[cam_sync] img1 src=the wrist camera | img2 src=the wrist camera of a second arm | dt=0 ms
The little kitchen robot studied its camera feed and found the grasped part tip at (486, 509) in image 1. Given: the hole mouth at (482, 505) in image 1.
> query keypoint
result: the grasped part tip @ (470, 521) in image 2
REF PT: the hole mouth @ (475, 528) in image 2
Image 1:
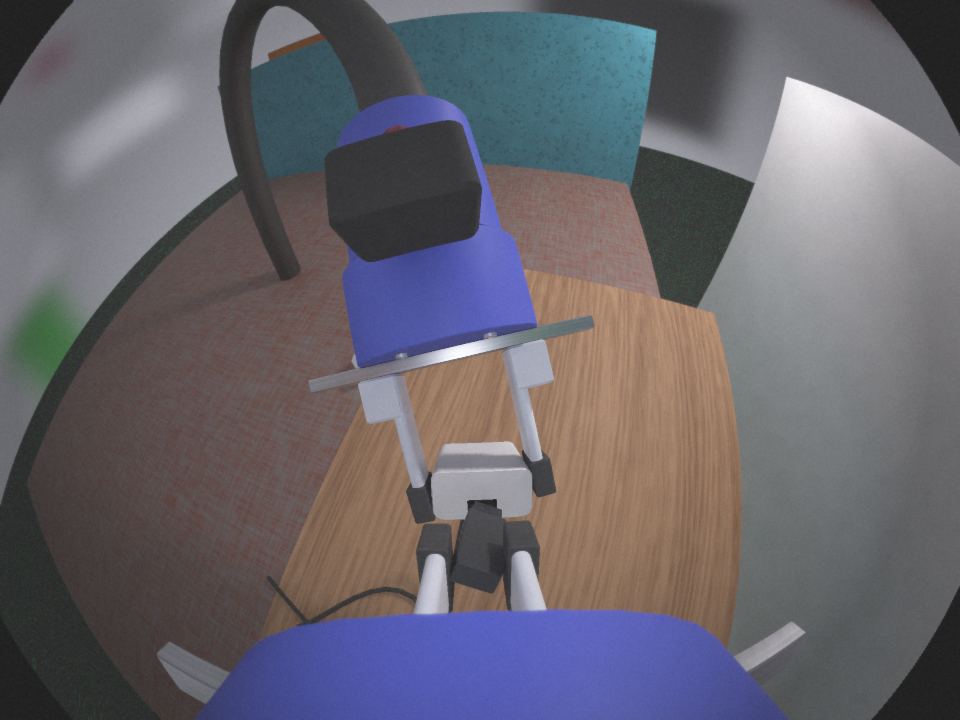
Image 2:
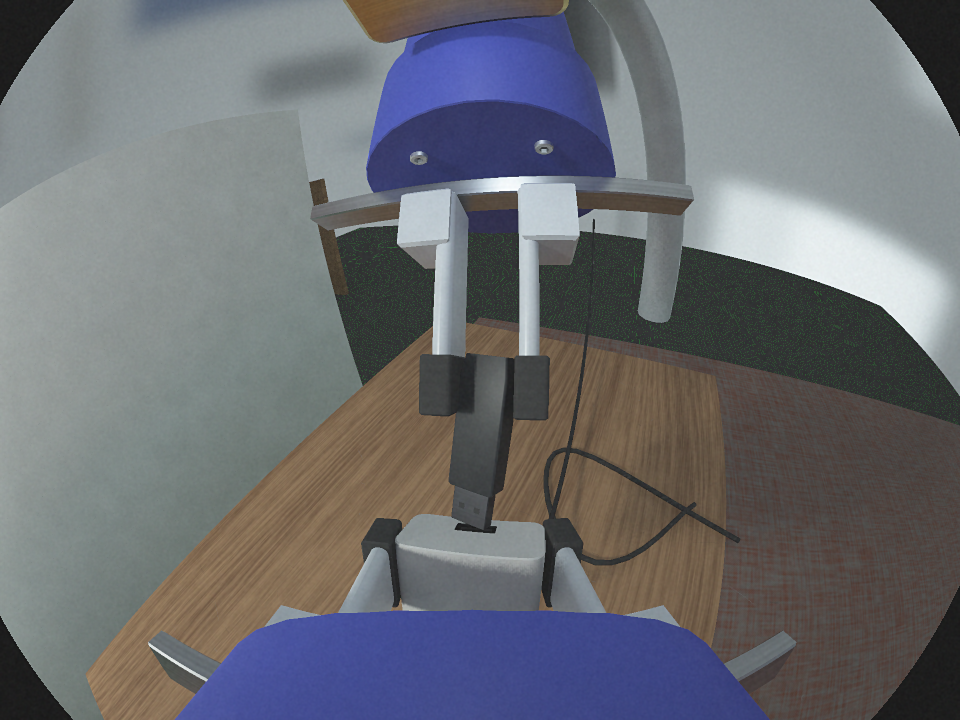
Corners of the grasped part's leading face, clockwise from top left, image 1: (475, 500), (502, 509), (498, 518), (471, 509)
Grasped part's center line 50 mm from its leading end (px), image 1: (475, 576)
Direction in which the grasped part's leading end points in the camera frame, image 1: [0.10, 0.03, 0.99]
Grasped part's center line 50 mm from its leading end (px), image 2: (491, 359)
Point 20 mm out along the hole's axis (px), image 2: (476, 467)
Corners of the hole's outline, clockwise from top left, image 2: (457, 522), (497, 526), (495, 533), (453, 529)
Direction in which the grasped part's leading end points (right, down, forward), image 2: [-0.12, 0.99, 0.02]
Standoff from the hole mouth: 1.3 mm
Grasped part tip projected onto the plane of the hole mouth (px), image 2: (470, 525)
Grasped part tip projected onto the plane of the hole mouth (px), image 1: (486, 508)
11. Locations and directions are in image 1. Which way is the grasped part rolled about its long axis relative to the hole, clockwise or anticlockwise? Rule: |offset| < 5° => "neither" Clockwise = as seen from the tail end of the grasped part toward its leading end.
Clockwise
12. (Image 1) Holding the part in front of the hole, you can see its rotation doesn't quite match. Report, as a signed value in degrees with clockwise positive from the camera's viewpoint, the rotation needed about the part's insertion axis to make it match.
-21 degrees
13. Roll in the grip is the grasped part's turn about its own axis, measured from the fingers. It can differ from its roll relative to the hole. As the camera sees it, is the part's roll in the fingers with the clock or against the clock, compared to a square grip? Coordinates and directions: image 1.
with the clock
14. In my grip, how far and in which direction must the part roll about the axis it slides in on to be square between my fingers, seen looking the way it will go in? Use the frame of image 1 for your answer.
21° counterclockwise
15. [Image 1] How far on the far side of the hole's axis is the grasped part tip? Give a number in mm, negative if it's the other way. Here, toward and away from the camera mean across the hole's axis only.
1.8
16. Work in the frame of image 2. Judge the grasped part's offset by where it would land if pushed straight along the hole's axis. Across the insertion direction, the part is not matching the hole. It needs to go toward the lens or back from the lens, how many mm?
Toward the lens, 2.0 mm.
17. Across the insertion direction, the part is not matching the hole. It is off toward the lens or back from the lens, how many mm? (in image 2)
Back from the lens, 2.0 mm.
